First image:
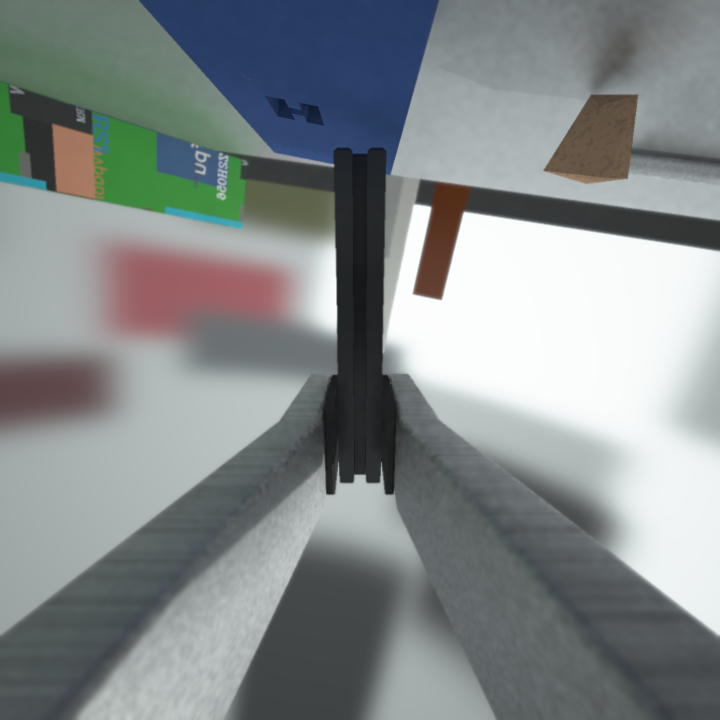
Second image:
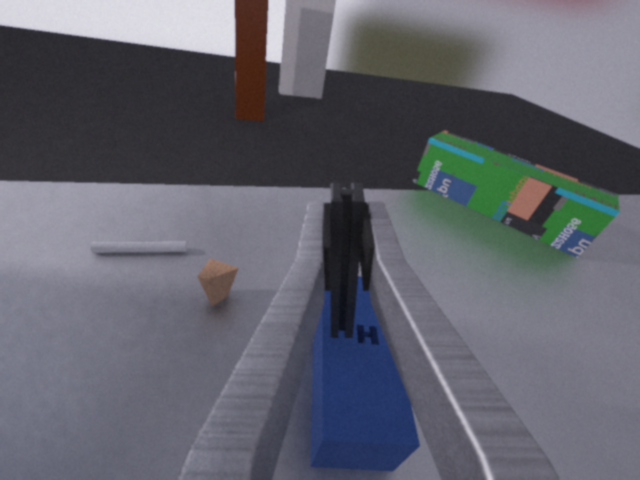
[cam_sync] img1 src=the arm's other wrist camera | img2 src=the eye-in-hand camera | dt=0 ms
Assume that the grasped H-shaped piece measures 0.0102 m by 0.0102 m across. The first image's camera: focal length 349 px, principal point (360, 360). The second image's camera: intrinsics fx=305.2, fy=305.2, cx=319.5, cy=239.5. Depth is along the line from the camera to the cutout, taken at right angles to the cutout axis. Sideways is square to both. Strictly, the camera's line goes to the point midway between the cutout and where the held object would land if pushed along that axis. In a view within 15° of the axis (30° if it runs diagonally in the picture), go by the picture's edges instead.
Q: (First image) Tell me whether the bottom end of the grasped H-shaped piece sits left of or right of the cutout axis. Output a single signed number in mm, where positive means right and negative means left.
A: 14

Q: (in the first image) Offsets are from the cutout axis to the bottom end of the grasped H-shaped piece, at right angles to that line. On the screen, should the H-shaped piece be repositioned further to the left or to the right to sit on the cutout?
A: It should be repositioned further to the left.

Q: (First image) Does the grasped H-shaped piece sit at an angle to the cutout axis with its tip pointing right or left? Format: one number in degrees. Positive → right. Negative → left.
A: -10

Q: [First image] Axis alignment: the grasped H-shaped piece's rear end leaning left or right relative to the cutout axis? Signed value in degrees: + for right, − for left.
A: 10

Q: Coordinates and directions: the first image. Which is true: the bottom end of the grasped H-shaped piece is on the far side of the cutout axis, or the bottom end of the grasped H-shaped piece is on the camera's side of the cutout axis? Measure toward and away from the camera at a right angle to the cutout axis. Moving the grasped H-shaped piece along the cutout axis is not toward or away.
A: Camera's side

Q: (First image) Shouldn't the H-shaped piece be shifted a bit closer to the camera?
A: No

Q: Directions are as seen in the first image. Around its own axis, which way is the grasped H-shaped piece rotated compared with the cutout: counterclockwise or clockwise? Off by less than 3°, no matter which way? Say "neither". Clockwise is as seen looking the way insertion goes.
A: neither

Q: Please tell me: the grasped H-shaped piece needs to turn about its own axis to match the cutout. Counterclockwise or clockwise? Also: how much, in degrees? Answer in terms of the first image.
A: 1° counterclockwise

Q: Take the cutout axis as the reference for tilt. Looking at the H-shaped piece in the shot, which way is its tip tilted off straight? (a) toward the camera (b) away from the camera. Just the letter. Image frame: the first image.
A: b

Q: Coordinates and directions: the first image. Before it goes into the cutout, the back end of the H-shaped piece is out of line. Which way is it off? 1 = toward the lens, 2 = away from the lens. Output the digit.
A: 1

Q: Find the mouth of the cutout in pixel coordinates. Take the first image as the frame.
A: (296, 111)

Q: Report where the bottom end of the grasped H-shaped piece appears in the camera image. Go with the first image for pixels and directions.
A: (359, 154)

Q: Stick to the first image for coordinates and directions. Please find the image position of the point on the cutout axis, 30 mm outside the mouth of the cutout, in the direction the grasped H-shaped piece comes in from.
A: (280, 260)

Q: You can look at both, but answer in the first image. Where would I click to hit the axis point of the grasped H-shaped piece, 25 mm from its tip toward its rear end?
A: (359, 279)

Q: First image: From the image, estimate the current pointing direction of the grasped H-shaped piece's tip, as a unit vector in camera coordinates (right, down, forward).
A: [0.00, -0.97, -0.26]

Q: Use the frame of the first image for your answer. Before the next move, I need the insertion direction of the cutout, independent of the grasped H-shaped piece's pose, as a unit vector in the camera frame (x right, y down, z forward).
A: [0.18, -0.94, -0.28]

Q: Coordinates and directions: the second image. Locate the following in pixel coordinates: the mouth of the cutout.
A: (367, 334)

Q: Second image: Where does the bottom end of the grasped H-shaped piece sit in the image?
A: (341, 328)

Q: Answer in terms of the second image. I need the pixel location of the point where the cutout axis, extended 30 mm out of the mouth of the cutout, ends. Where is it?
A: (385, 294)

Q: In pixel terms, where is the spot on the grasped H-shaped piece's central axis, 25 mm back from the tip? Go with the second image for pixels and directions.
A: (342, 294)

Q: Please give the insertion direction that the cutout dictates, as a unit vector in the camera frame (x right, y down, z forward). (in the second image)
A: [-0.16, 0.77, 0.62]

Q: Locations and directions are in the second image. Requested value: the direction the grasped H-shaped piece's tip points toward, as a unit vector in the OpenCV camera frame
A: [0.02, 0.76, 0.65]

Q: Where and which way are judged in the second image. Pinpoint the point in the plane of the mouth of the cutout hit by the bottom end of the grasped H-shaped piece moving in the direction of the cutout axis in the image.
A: (338, 336)

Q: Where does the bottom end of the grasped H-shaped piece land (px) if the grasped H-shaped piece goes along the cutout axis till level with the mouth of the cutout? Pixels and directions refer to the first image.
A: (365, 120)

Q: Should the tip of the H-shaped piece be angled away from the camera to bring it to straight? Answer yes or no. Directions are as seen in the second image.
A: no

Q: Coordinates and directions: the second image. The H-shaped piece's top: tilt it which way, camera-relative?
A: Away from the camera.
